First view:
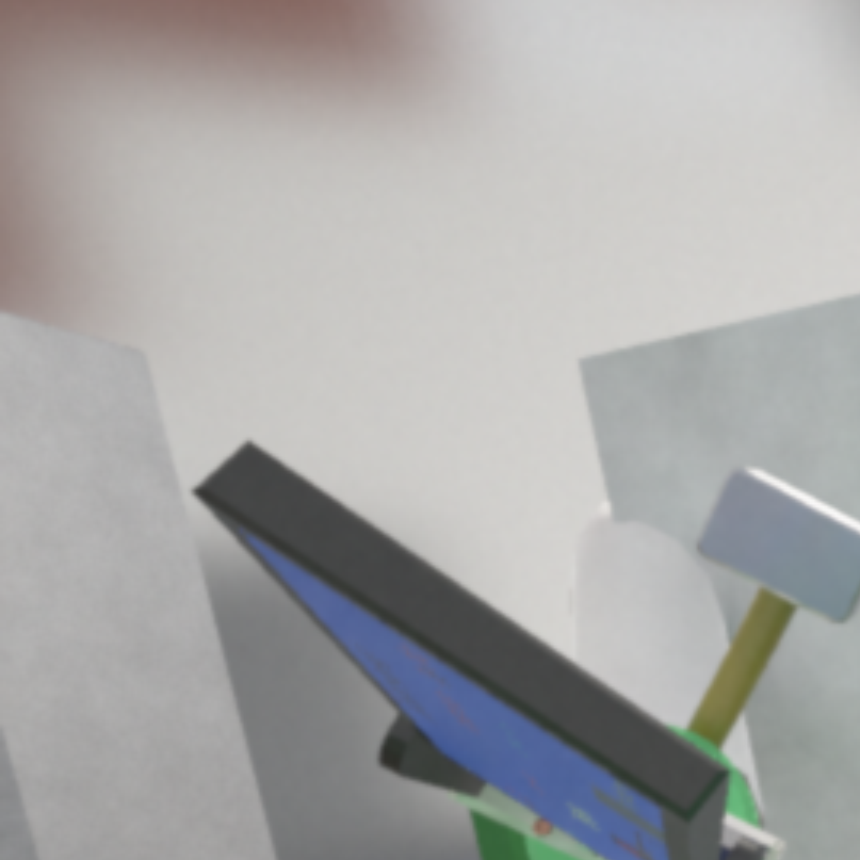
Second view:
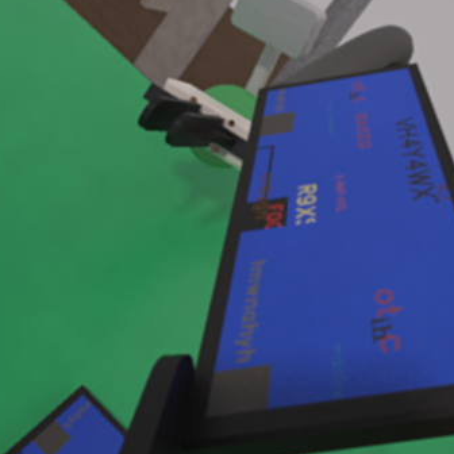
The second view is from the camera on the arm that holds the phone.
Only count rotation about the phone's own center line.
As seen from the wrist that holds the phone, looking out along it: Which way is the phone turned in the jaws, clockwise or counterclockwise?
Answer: counterclockwise

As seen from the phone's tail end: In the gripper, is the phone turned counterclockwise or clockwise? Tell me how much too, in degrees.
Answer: 7.9° counterclockwise

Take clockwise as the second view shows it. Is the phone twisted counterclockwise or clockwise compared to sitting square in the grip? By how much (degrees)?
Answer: 7.9° counterclockwise

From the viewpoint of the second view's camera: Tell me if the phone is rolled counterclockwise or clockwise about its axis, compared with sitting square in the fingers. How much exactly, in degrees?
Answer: 7.9° counterclockwise
